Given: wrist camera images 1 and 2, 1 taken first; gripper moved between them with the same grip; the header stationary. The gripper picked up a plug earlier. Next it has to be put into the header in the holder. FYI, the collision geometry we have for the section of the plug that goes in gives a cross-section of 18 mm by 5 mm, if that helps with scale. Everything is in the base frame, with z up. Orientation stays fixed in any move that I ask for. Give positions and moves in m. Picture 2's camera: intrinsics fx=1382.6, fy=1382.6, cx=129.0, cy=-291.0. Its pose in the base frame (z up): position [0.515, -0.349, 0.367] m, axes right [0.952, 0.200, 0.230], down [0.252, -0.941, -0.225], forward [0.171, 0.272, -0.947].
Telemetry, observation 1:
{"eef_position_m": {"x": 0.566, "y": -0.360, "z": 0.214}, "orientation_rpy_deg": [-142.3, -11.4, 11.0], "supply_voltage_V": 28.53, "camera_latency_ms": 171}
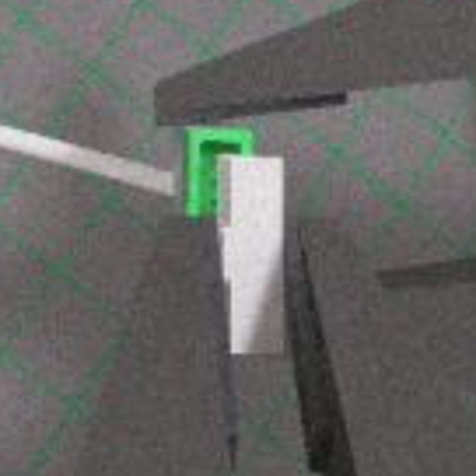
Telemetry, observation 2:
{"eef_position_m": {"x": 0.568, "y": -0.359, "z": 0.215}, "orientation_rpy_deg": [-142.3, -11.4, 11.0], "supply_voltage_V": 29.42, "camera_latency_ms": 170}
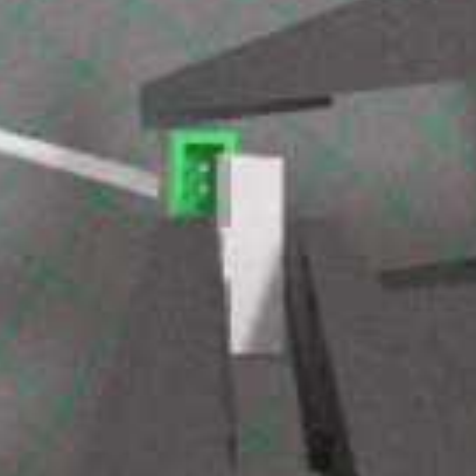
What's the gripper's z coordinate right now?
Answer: 0.215 m
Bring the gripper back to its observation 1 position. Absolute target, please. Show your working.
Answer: Now at {"x": 0.568, "y": -0.359, "z": 0.215}
Move by {"x": -0.002, "y": -0.001, "z": -0.001}
x: 0.568 - 0.002 = 0.566
y: -0.359 - 0.001 = -0.360
z: 0.215 - 0.001 = 0.214
=> {"x": 0.566, "y": -0.360, "z": 0.214}
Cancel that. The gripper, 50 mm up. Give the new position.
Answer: {"x": 0.568, "y": -0.359, "z": 0.265}
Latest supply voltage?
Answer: 29.42 V
